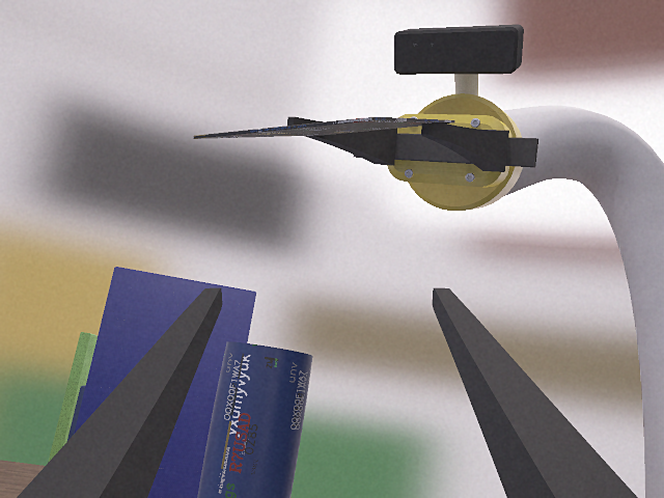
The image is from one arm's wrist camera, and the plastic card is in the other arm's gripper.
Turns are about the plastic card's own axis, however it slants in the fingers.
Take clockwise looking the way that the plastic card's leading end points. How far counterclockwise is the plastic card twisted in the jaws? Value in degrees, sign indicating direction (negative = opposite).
-7

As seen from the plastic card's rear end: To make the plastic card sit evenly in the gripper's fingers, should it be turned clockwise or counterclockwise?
counterclockwise

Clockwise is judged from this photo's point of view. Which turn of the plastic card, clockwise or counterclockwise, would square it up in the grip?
clockwise

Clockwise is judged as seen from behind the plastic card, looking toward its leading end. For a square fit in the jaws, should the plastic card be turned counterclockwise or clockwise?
counterclockwise
